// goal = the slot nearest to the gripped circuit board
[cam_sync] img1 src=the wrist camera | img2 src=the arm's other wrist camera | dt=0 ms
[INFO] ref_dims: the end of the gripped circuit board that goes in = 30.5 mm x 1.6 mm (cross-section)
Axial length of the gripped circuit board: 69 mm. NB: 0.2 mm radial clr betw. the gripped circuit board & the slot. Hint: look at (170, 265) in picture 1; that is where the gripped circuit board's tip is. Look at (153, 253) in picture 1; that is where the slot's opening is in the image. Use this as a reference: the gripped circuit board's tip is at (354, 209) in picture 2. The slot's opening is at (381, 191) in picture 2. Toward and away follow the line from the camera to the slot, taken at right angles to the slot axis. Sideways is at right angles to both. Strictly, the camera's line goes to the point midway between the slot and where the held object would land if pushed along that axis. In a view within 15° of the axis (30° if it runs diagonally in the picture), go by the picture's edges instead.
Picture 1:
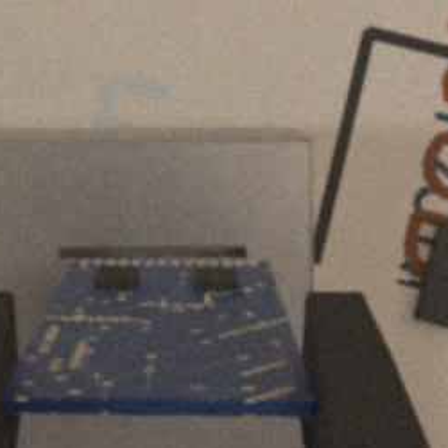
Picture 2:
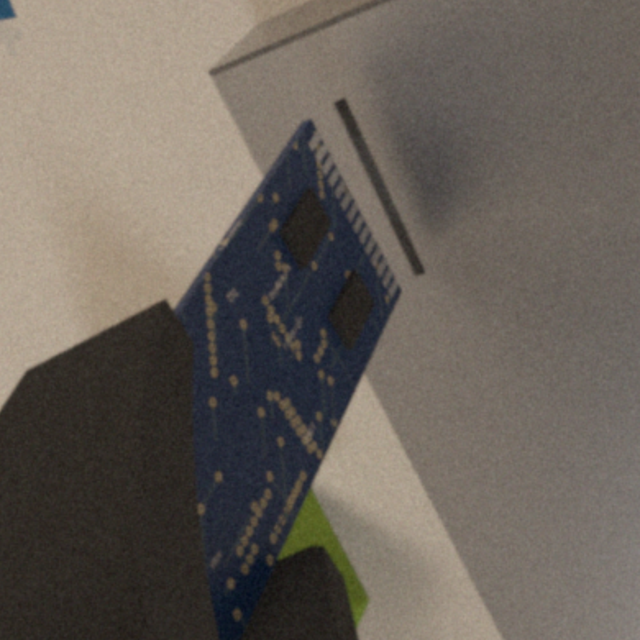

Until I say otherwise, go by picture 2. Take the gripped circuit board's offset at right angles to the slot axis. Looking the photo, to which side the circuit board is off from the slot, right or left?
Left
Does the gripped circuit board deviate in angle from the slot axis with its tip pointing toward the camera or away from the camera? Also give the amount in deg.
2 degrees toward
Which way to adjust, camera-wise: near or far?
Far.
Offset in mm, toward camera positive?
1.4 mm
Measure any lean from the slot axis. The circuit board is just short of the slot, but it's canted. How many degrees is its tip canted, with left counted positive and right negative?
+3°
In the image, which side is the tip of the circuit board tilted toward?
Left
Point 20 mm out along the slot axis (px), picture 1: (158, 278)
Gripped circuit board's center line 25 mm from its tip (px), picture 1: (167, 302)
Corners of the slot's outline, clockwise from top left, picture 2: (333, 103), (344, 99), (425, 273), (414, 276)
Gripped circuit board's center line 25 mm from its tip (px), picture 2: (296, 313)
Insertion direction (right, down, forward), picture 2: [0.41, -0.62, 0.67]
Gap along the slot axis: 9.8 mm
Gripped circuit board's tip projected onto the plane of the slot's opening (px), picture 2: (375, 178)
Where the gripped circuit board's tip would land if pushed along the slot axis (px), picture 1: (167, 253)
